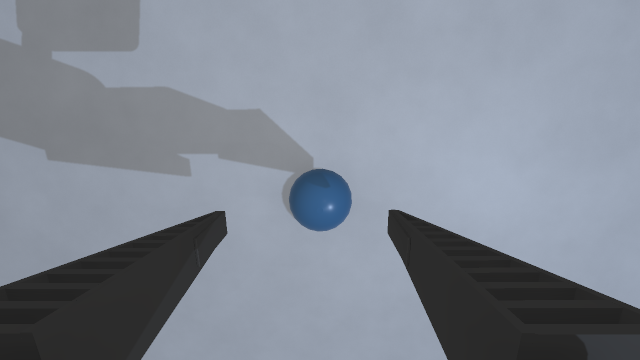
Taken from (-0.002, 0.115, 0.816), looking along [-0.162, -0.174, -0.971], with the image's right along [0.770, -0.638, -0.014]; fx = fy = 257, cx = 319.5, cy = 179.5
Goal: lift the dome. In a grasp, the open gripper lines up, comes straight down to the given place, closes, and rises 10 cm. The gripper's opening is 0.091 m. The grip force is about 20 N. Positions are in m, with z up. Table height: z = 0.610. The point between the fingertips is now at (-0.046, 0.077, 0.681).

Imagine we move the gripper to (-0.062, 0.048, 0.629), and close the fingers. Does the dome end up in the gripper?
No.

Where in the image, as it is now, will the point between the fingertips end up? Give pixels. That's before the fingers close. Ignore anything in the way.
(319, 234)
